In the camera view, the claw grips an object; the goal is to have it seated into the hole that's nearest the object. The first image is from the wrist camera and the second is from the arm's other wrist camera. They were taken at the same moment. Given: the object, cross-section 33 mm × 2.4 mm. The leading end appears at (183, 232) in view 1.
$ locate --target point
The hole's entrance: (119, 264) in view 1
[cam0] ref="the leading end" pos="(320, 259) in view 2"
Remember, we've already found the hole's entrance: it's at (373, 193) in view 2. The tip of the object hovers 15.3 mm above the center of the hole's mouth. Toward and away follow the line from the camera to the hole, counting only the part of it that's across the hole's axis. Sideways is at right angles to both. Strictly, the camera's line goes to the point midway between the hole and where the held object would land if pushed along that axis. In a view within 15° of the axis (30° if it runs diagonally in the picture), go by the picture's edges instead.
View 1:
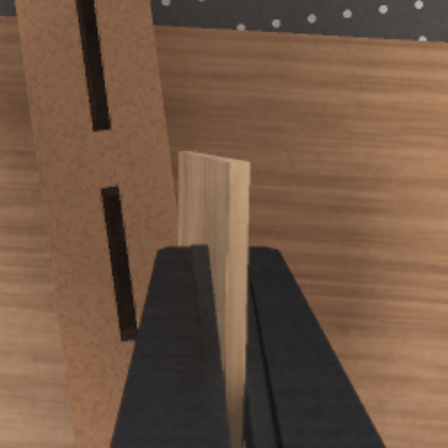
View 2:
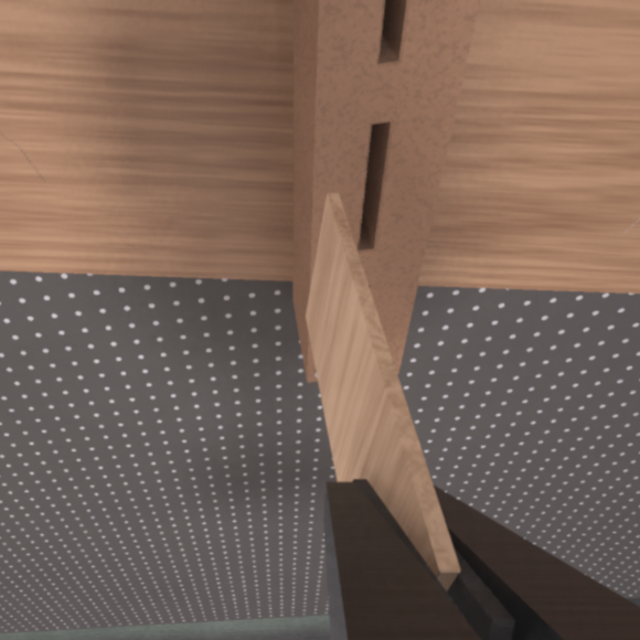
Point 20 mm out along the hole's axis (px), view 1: (116, 265)
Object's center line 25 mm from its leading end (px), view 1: (193, 246)
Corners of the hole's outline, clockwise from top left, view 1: (100, 188), (118, 185), (138, 339), (121, 342)
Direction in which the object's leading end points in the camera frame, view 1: [0.00, -0.16, 0.99]
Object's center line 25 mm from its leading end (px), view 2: (337, 329)
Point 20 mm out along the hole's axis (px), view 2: (391, 248)
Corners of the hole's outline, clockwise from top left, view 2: (372, 125), (391, 122), (374, 250), (358, 251)
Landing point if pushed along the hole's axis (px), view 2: (311, 218)
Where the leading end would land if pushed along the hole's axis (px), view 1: (181, 233)
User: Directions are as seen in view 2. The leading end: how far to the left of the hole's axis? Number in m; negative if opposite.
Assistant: 0.0152
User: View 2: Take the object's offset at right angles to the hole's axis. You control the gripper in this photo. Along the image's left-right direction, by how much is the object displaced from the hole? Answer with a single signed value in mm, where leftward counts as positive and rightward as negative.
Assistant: +15.2 mm
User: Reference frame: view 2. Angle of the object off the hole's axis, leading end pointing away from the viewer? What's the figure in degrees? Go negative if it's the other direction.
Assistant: 7
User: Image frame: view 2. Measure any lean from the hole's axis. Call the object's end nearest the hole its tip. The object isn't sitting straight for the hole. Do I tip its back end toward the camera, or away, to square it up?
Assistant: Away
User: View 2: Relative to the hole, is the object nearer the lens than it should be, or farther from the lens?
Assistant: Farther
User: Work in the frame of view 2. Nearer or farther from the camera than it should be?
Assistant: farther
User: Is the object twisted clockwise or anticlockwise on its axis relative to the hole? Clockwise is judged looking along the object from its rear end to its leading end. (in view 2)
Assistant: Clockwise
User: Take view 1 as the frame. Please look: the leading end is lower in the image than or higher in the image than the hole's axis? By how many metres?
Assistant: 0.0068 m higher
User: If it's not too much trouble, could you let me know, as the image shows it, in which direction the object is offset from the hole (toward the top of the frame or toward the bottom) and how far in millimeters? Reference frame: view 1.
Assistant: Toward the top of the frame, 6.8 mm
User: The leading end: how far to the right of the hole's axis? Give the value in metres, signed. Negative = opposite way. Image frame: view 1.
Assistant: 0.0136
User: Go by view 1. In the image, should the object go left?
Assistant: Yes
